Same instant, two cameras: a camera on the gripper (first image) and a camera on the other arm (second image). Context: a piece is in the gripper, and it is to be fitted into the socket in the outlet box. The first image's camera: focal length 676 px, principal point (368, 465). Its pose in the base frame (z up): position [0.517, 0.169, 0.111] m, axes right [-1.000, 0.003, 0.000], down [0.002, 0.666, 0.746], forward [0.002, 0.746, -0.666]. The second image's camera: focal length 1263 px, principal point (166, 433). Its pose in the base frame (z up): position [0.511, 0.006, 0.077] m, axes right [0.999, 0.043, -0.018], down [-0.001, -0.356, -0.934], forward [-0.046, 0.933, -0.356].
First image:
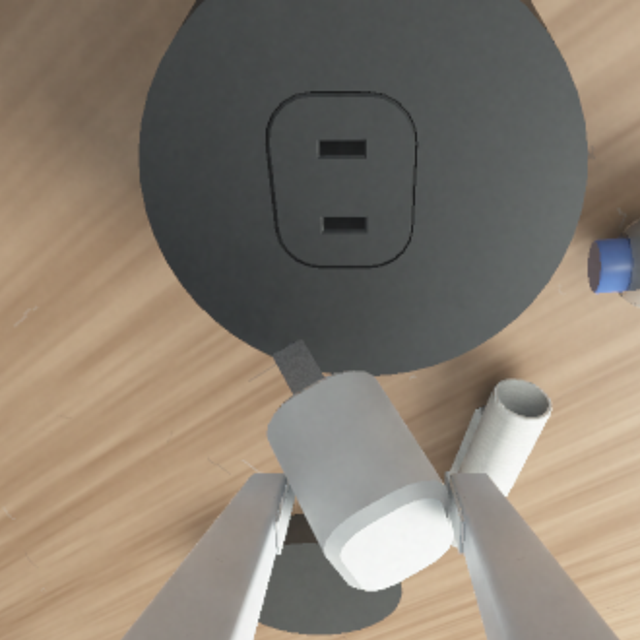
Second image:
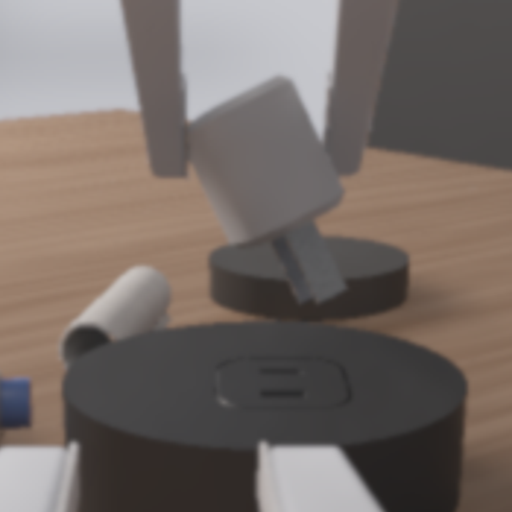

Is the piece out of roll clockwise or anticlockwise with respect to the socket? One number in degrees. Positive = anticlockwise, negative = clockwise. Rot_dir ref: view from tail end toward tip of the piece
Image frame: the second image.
15

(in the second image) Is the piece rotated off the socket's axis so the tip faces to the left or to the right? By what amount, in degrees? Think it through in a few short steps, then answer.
Tip at (323, 297)
30 mm back along its center line: (257, 160)
If it were straight, that would be at (327, 145)
The difference has a component of 69.4 px to the left
At about 5.18 px/mm, that's 69.4 / 5.18 = 13.4 mm
Its tail end leans asin(13.4 / 30) = 27° that way, so its tip points to the right
Final answer: 27 degrees right

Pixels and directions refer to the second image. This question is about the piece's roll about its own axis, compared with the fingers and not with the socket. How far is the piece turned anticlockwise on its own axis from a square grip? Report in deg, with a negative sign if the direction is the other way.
13

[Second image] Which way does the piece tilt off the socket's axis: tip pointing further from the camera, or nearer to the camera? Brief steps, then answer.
If it were straight, the piece would be seen about 75° from end-on
It's seen about 83° from end-on
Its tail end leans 83 - 75 = 8° further from the camera, so its tip points nearer to the camera
Final answer: Nearer

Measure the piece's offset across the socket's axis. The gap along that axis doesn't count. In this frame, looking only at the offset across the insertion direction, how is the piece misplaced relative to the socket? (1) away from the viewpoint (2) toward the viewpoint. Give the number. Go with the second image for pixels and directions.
1
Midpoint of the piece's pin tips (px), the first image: (297, 367)
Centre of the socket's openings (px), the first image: (342, 188)
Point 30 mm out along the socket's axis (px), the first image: (337, 295)
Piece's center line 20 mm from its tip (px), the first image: (341, 445)
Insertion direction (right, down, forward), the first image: [0.00, -0.75, 0.67]
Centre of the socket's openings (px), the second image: (281, 381)
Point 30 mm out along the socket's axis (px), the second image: (284, 215)
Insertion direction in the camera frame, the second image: [0.02, 0.93, 0.36]
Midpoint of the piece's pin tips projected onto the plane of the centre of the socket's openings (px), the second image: (322, 331)
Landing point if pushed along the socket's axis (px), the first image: (300, 344)

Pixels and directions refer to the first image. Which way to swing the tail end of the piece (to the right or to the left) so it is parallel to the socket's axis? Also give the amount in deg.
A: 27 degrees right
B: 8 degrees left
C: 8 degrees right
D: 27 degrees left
D

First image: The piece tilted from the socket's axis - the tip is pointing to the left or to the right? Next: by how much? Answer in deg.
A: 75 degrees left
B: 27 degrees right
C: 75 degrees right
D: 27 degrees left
D
